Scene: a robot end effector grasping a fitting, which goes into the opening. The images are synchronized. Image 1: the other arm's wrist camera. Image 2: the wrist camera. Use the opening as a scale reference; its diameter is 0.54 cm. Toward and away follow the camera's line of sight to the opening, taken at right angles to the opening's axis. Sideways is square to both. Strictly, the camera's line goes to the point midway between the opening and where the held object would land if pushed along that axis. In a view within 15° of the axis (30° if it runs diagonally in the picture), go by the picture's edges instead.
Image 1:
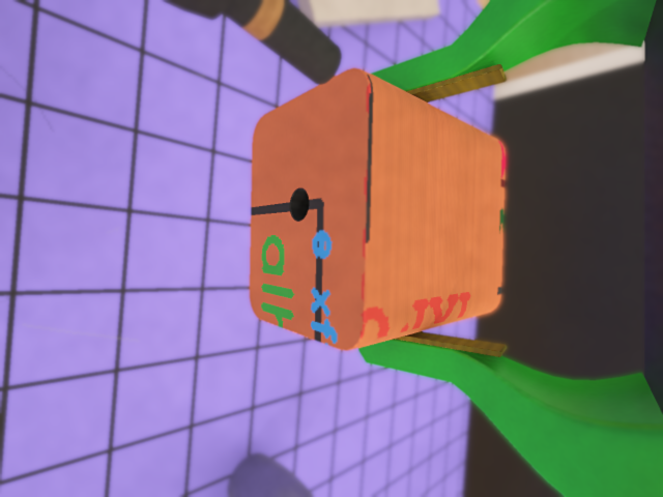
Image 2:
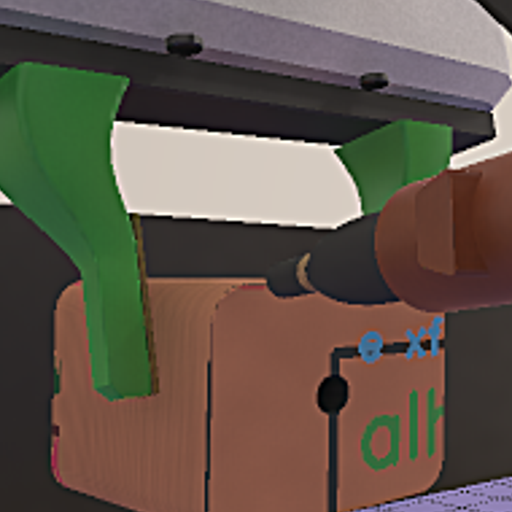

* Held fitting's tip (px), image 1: (327, 65)
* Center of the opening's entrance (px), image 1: (299, 204)
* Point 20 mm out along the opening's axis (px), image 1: (177, 191)
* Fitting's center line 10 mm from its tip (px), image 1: (257, 7)
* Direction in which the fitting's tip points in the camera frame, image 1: [0.66, 0.17, 0.73]
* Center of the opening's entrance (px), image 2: (333, 394)
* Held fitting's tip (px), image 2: (283, 279)
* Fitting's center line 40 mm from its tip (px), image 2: (471, 238)
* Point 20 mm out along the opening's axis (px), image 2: (429, 408)
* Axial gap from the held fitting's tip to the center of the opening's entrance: 8.4 mm
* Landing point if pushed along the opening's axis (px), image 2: (245, 278)
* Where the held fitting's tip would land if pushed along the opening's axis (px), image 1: (374, 88)

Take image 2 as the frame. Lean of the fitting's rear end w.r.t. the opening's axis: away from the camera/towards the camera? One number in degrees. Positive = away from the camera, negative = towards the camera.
-10.3

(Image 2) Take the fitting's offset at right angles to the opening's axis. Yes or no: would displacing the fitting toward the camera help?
No

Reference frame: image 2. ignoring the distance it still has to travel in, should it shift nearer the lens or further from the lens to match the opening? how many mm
further from the lens, 16.7 mm

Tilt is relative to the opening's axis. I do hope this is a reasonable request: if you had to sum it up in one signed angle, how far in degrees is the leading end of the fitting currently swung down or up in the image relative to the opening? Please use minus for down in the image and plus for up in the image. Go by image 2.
-5.3°

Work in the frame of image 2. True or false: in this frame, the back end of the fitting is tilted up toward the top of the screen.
True
